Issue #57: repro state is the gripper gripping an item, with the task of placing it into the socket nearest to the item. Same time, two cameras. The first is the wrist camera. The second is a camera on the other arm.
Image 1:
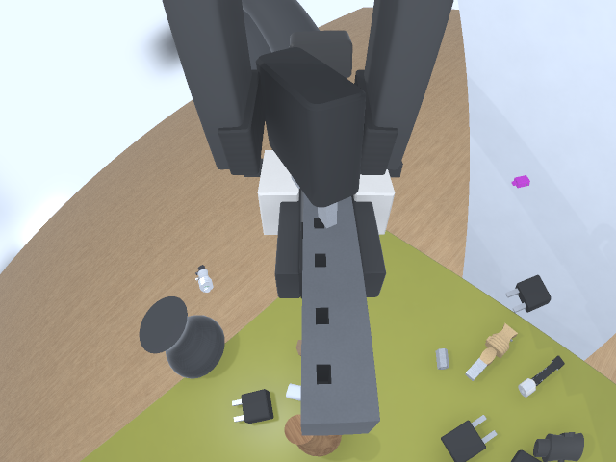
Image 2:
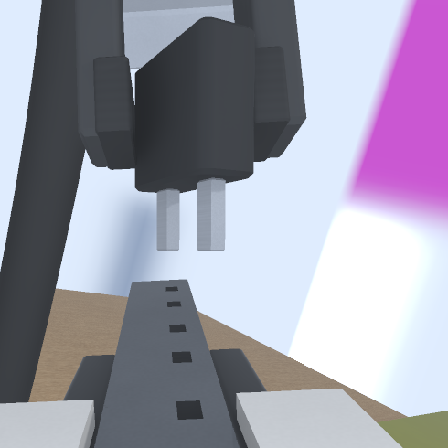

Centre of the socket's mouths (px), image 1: (319, 240)
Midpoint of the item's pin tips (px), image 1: (312, 200)
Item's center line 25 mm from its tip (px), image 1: (309, 147)
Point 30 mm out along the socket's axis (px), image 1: (321, 183)
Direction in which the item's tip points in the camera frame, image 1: [0.05, 0.60, 0.80]
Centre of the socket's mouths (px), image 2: (179, 341)
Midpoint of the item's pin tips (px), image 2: (187, 251)
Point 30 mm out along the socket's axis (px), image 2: (174, 230)
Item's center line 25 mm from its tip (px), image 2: (188, 156)
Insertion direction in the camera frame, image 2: [0.05, 0.98, 0.18]
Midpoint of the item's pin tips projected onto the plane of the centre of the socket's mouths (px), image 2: (190, 337)
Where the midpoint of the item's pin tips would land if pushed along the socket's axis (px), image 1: (312, 245)

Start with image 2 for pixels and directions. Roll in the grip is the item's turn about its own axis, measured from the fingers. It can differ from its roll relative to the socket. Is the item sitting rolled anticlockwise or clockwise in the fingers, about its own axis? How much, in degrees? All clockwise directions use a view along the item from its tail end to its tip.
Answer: 27.2° anticlockwise

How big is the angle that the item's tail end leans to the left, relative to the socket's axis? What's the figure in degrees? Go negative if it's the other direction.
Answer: -2.7

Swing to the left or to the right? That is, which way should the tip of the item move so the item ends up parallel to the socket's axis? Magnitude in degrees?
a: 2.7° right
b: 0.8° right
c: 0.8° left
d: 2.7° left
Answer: a

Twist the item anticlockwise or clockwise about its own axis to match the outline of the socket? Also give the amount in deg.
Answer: 26.9° clockwise

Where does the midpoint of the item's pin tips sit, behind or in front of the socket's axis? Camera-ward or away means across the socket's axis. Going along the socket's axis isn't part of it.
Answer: Behind

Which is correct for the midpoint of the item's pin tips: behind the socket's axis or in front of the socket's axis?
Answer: Behind

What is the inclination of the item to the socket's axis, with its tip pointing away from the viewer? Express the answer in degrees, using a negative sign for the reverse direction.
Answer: -8.9

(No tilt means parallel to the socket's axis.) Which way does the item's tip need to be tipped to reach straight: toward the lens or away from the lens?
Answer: Away from the lens, by 8.9°.

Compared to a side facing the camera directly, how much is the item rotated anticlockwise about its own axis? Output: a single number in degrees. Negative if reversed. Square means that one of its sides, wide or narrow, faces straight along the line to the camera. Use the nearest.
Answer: 30.6

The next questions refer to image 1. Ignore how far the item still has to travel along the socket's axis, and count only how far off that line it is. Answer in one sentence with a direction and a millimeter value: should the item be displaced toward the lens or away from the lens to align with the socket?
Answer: It should be displaced 3 mm away from the lens.
